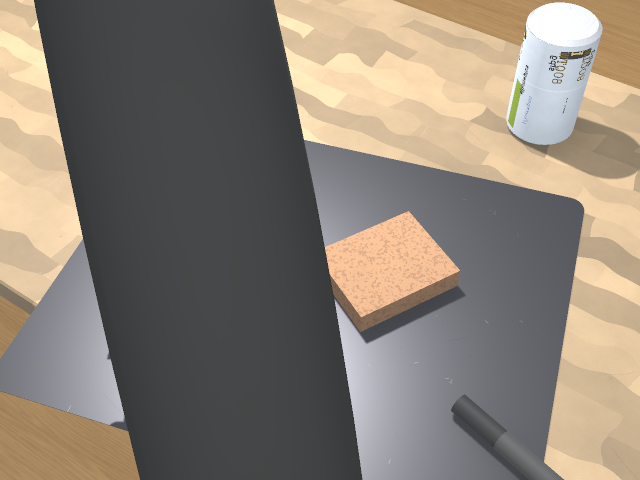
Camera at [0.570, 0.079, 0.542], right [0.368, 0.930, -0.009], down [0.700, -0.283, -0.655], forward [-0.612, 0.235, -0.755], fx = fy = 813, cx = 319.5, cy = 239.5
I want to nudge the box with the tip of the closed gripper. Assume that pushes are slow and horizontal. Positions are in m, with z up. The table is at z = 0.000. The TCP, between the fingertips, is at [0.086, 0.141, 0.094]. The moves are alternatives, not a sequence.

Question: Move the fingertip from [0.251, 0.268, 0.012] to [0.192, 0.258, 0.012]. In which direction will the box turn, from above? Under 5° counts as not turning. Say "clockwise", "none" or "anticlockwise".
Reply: clockwise

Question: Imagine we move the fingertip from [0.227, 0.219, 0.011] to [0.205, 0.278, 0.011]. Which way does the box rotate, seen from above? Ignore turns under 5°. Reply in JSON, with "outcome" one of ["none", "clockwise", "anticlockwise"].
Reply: {"outcome": "anticlockwise"}

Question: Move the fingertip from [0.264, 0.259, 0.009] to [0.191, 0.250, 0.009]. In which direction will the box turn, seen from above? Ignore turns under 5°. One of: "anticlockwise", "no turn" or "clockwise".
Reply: clockwise

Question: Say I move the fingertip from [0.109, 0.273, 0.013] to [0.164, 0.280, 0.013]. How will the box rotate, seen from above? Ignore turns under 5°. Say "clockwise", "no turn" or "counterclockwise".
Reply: no turn

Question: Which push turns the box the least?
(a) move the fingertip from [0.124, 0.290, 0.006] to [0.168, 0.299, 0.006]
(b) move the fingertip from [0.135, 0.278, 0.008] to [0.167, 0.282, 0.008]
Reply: (b)

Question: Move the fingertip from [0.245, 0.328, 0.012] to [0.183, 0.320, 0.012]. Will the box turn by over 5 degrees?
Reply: Yes.

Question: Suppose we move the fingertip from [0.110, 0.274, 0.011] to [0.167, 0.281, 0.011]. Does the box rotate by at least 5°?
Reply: No.

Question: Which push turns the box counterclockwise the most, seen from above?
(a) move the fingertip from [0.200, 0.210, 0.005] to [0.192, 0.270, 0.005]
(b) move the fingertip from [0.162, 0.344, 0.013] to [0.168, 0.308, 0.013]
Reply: (b)
